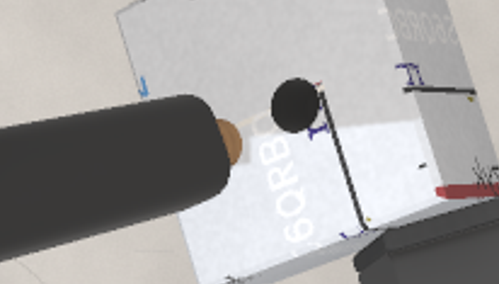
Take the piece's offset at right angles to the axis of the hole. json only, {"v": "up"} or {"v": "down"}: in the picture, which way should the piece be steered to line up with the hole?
{"v": "up"}
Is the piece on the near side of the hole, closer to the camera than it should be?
No
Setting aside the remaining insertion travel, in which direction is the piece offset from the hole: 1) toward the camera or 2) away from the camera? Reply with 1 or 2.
2
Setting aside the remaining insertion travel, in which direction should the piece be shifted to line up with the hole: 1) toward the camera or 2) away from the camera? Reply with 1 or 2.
1
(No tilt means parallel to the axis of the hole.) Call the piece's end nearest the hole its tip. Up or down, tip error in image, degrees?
Up 6°
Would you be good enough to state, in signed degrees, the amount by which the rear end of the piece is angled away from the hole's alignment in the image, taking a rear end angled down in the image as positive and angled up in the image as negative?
+6°
